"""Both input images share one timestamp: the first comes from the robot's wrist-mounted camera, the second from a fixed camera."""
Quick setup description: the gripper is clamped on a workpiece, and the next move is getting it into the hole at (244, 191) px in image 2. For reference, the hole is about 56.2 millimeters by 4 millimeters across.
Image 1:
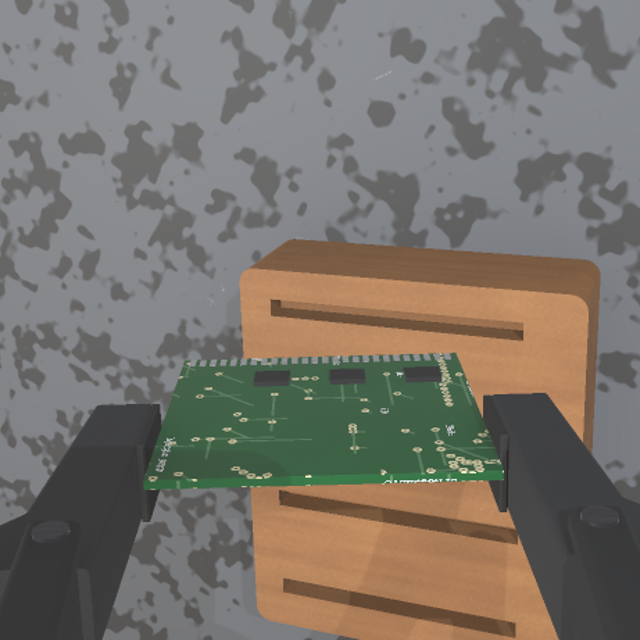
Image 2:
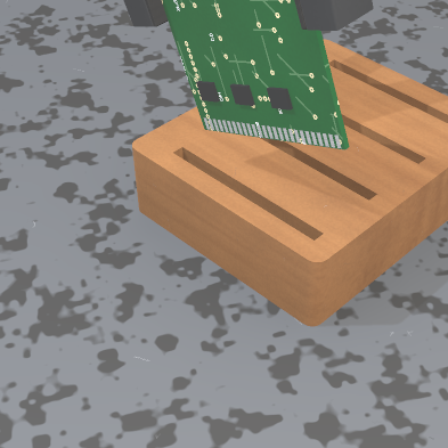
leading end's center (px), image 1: (320, 360)
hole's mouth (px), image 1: (391, 319)
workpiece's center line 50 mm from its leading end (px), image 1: (323, 475)
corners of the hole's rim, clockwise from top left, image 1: (270, 299), (523, 322), (523, 341), (271, 316)
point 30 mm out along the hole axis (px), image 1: (346, 372)
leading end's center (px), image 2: (271, 138)
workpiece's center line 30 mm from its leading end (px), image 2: (239, 29)
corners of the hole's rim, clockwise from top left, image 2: (172, 152), (182, 147), (323, 233), (314, 240)
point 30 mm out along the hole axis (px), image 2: (244, 101)
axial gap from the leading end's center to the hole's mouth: 21.8 mm
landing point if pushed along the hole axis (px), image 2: (269, 201)
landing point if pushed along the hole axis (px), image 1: (354, 323)
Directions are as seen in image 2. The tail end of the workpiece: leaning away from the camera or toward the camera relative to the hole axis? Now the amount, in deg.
away, 13°
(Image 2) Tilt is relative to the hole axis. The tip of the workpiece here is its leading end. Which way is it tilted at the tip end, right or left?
right
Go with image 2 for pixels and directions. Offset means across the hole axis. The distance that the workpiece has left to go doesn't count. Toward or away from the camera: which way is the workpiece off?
Toward the camera
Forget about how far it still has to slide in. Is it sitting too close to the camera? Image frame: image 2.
Yes
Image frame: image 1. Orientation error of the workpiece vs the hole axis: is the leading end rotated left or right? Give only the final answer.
left
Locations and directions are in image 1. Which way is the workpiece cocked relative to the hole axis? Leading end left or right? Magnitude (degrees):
left, 21°
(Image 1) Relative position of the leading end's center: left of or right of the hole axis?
left
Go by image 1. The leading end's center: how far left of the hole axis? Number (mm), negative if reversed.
8.3
